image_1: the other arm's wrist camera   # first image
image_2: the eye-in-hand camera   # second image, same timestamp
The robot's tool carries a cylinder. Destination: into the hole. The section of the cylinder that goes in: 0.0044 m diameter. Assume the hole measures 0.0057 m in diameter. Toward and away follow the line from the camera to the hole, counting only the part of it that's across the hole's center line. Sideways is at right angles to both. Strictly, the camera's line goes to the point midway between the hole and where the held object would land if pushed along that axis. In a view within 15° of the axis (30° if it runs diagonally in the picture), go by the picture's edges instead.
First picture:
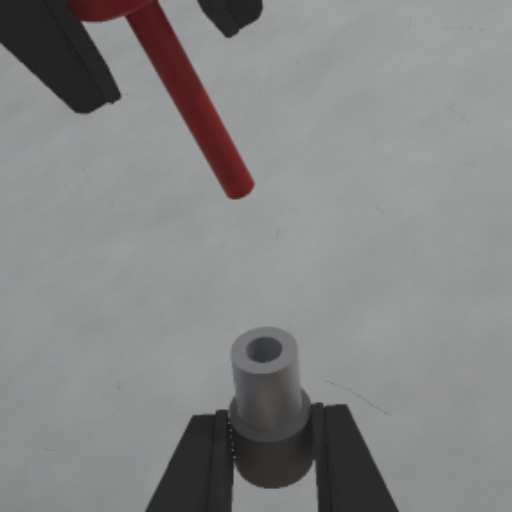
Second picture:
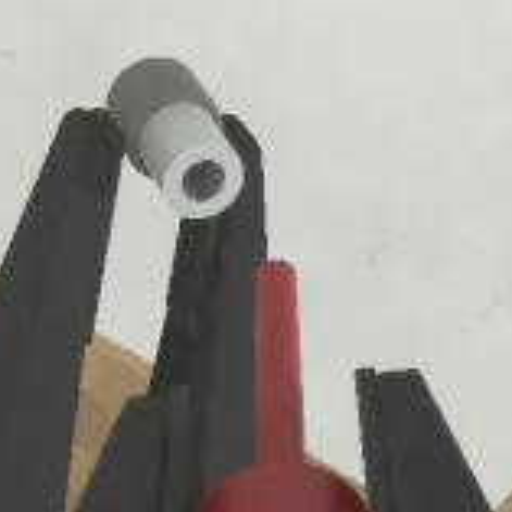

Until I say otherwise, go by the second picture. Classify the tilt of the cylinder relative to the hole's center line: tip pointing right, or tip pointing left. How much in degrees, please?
Right, 19 degrees

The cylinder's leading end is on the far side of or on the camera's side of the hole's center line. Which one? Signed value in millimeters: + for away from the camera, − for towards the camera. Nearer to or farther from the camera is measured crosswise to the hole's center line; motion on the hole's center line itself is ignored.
-3.2

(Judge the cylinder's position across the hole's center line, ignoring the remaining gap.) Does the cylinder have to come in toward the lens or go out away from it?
out
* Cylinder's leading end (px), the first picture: (241, 190)
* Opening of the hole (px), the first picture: (264, 349)
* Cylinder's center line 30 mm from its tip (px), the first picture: (143, 13)
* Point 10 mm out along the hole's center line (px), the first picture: (258, 297)
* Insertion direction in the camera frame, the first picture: [0.06, 0.89, 0.45]
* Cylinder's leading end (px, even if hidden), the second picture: (275, 273)
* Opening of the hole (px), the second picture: (203, 180)
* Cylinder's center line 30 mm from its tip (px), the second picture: (282, 493)
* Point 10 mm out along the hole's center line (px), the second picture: (229, 221)
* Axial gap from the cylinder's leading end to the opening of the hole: 26.7 mm
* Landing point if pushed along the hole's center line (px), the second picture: (199, 157)
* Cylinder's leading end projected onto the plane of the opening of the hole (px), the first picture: (256, 335)
